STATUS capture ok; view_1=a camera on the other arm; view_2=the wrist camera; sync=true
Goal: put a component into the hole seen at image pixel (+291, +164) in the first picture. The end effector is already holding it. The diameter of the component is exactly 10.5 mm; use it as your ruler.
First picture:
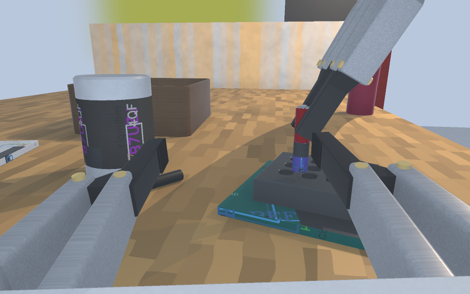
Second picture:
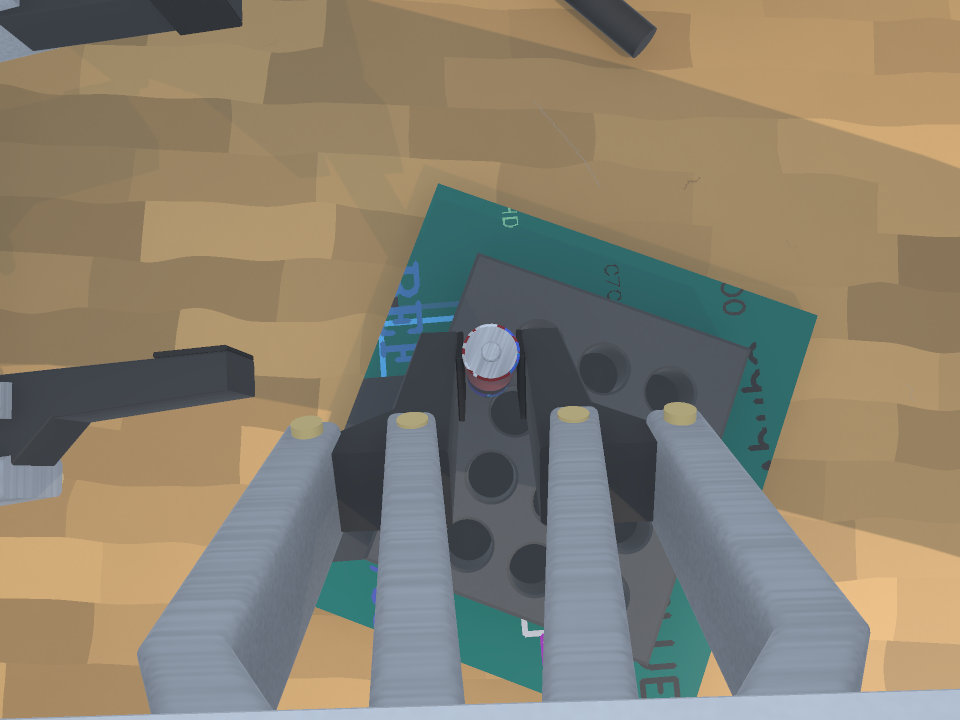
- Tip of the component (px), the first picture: (299, 170)
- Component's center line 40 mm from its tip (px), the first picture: (303, 113)
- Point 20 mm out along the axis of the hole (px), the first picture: (293, 140)
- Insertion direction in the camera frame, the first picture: [-0.01, 0.96, 0.28]
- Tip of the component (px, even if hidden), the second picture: (489, 375)
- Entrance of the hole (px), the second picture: (604, 368)
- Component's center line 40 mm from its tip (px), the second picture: (490, 354)
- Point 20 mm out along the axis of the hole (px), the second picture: (617, 359)
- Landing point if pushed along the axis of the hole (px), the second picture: (489, 378)
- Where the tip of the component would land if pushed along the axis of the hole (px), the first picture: (299, 178)
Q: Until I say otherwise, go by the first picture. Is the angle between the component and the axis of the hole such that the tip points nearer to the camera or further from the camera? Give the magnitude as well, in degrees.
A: 0 deg
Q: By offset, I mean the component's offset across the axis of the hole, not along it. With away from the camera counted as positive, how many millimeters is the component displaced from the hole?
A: -28 mm
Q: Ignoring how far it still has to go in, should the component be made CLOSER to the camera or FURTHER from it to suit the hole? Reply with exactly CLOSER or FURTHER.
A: FURTHER
